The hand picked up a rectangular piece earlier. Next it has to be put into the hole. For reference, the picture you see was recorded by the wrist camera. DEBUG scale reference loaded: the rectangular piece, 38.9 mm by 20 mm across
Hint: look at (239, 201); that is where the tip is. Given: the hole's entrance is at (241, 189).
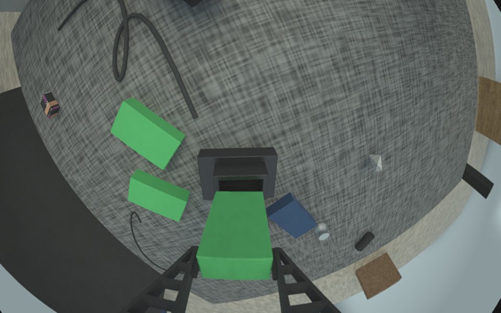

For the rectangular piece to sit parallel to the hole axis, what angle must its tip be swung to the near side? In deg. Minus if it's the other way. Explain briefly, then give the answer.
If it were straight, the rectangular piece would be seen about 41° from end-on
It's seen about 32° from end-on
Its back end leans 41 - 32 = 9° to the near side, so its tip points to the far side
Answer: 9
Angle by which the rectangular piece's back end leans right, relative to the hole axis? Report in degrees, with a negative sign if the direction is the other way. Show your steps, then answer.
Tip at (239, 201)
50 mm back along its center line: (236, 241)
If it were straight, that would be at (242, 249)
The difference has a component of 5.1 px left
At about 1.57 px/mm, that's 5.1 / 1.57 = 3.2 mm
Its back end leans asin(3.2 / 50) = 4° that way, so its tip points right
Answer: -4
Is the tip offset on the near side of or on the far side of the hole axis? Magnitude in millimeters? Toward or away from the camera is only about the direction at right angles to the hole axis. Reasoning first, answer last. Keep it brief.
Tip at (239, 201), hole at (241, 189)
Gap along the axis ≈ 11.1 mm
Pushed straight in, it lands at (239, 193)
Its miss has a component of 3.9 px to the far side
Scale that way ≈ 0.87 px/mm
Offset = 3.9 / 0.87 = 4.5 mm
Answer: 4.5 mm to the far side
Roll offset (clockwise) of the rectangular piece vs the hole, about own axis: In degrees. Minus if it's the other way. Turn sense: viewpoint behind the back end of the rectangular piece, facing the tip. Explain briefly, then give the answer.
Across its tip, its midline runs from (218, 200) to (260, 201)
Matched to the hole, that would run from (218, 200) to (260, 201)
So it's rolled about 0°
Answer: 0
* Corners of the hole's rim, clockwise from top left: (218, 180), (263, 179), (262, 197), (220, 198)
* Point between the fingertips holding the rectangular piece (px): (235, 250)
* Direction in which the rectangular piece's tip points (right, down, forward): [0.00, -0.29, 0.96]
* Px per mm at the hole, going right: 1.1
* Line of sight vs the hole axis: 37°
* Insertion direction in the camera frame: [-0.07, -0.44, 0.90]
